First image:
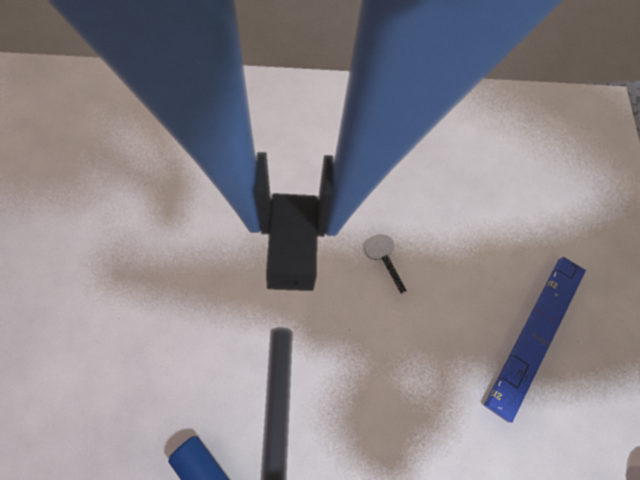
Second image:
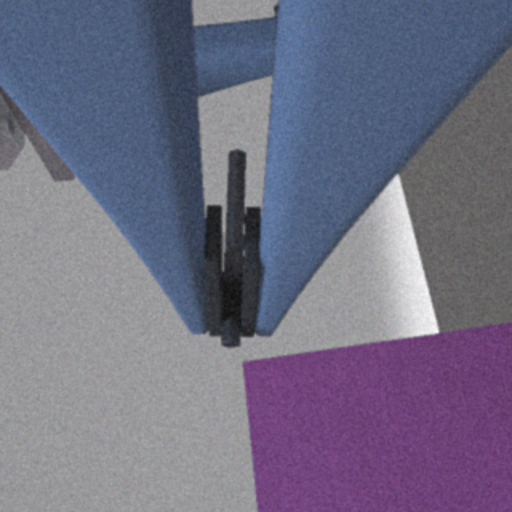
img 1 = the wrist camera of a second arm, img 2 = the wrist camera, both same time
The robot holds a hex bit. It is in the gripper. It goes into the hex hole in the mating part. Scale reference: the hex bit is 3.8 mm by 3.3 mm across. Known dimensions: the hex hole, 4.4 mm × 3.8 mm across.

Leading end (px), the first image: (281, 329)
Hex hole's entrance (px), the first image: (290, 282)
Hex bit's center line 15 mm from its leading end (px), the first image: (276, 424)
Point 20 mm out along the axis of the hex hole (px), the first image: (287, 359)
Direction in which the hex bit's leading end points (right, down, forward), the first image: [0.02, -0.88, 0.47]
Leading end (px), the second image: (237, 154)
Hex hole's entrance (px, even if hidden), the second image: (424, 50)
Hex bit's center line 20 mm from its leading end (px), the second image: (234, 250)
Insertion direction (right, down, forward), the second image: [0.00, -0.93, 0.38]
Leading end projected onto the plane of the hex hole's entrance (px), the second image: (239, 60)
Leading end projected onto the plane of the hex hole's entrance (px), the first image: (287, 217)
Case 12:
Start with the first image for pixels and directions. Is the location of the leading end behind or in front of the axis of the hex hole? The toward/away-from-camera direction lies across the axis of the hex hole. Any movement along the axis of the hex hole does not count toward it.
In front
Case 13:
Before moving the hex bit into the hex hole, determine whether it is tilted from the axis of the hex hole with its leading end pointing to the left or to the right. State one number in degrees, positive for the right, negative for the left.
0
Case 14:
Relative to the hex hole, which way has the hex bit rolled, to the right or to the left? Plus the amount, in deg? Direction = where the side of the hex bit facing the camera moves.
5 deg right
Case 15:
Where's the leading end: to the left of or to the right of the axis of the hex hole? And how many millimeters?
1 mm left
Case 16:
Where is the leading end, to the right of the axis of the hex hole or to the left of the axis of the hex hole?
Left
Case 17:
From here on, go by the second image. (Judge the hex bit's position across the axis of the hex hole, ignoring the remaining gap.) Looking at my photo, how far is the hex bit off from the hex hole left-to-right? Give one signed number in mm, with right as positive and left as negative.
-36 mm
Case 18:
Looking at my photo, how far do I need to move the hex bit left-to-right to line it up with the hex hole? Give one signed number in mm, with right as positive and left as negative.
+36 mm
